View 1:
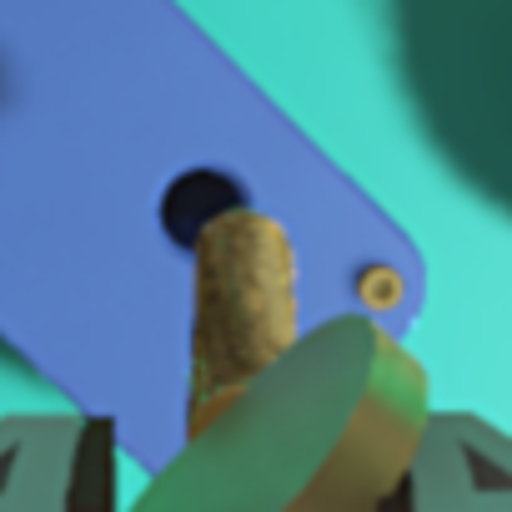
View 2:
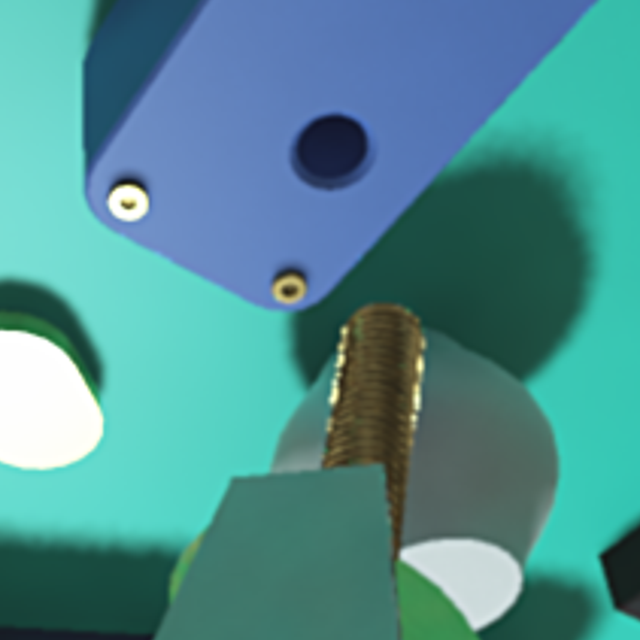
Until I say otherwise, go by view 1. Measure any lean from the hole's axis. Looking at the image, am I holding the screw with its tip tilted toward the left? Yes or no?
No
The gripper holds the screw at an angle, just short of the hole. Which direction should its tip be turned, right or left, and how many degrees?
Left, 7 degrees
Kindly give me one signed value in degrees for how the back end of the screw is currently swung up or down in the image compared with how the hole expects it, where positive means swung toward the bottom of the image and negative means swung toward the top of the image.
+13°
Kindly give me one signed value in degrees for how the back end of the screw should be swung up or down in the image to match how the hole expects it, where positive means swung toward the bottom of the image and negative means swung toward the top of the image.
-13°
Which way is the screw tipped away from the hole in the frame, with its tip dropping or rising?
rising
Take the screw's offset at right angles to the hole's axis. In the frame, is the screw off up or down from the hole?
up
